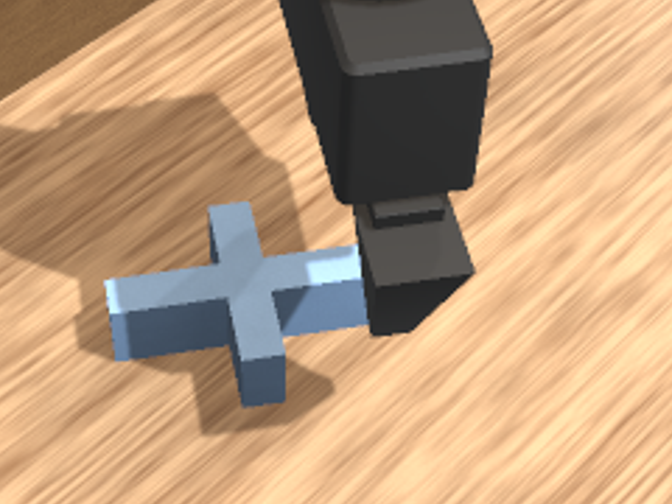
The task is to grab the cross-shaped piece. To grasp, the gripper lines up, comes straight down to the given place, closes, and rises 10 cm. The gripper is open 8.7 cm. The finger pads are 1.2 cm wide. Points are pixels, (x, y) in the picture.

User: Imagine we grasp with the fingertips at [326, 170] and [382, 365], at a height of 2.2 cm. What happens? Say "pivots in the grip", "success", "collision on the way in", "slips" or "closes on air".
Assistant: success
